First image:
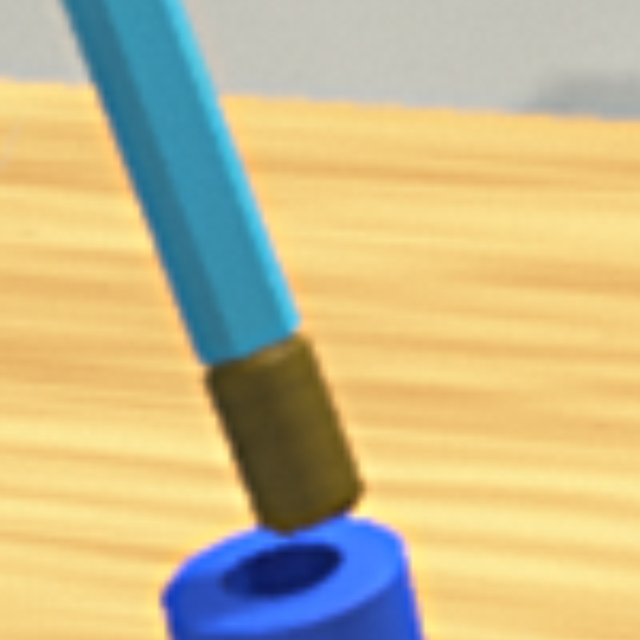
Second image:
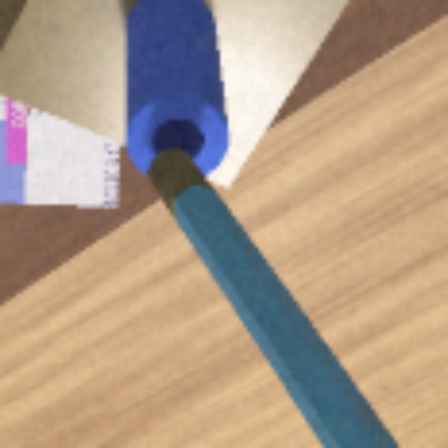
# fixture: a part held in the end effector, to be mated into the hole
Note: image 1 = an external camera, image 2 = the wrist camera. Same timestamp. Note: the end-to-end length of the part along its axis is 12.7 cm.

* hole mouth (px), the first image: [282, 570]
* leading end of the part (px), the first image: [317, 521]
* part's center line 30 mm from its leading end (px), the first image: [159, 102]
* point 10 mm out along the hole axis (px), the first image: [252, 436]
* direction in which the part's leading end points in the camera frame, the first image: [0.32, 0.94, 0.12]
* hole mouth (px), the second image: [177, 141]
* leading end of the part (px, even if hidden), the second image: [168, 166]
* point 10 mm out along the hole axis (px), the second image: [180, 176]
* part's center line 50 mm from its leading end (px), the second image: [292, 345]
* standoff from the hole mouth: 3 mm
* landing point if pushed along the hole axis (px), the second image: [167, 155]
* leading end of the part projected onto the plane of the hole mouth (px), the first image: [326, 565]
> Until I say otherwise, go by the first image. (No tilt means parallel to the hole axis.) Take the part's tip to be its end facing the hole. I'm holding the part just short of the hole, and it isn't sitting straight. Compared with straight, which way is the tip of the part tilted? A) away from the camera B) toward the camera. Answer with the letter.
B
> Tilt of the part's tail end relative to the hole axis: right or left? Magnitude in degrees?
left, 8°
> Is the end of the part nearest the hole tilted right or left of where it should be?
right
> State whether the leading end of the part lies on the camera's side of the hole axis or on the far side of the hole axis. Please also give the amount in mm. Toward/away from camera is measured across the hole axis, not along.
camera's side, 1 mm
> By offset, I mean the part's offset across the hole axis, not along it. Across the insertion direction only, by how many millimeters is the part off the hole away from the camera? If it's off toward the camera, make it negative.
-1 mm
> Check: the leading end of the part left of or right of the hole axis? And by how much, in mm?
right, 3 mm
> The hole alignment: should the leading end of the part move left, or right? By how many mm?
left, 3 mm
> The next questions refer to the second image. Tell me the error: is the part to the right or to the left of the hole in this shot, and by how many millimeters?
To the left, 2 millimeters
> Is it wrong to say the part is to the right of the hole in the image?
Yes
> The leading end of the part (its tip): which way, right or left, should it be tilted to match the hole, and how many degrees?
Right, 17°
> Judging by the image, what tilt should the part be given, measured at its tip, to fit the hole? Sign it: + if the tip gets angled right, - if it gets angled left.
17°
